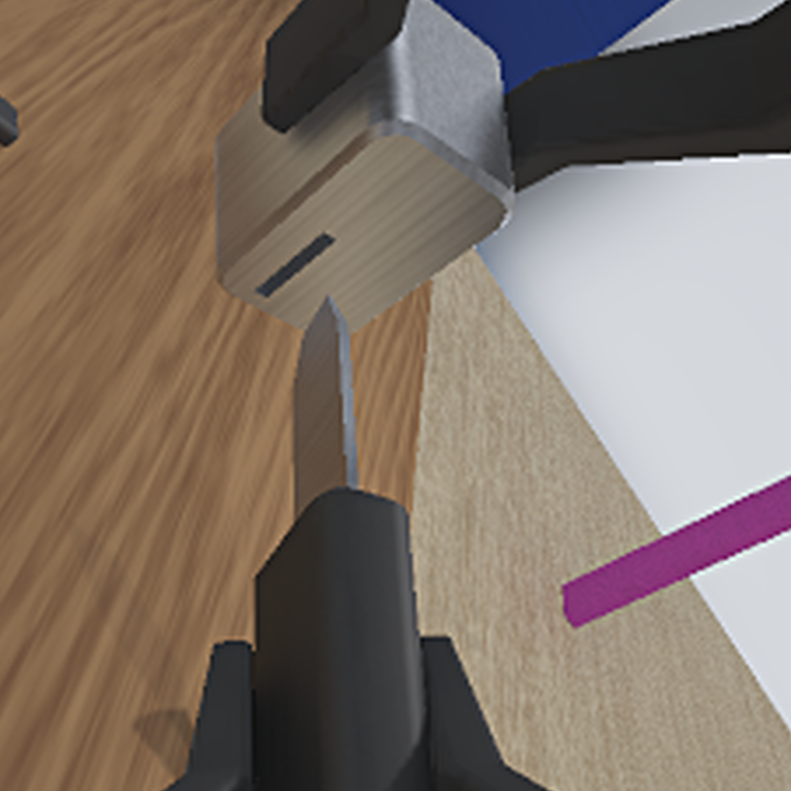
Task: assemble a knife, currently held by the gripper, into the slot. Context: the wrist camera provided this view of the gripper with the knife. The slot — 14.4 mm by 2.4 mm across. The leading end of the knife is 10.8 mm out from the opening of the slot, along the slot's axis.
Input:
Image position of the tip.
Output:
[316, 317]
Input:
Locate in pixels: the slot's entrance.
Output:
[294, 266]
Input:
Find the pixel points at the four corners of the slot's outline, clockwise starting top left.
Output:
[253, 291], [323, 232], [337, 240], [266, 298]
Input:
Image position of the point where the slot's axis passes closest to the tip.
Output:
[296, 334]
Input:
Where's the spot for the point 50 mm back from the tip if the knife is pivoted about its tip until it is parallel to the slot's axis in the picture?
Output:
[332, 686]
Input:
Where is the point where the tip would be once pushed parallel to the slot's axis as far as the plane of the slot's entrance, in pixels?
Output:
[314, 247]
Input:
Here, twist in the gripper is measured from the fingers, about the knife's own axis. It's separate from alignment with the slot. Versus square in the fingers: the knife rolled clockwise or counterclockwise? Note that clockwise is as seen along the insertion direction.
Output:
clockwise
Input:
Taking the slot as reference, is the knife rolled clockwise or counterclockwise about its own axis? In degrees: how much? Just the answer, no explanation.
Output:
counterclockwise, 16°
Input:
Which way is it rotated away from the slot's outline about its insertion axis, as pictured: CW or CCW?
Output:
CCW
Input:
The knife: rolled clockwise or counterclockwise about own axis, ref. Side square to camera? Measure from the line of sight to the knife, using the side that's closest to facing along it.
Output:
clockwise
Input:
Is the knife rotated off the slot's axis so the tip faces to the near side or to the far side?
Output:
far side
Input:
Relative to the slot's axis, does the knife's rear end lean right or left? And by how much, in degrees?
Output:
0°
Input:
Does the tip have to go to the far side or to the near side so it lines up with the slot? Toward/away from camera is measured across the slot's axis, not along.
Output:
far side
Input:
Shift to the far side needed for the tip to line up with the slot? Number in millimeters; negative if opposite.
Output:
3.3
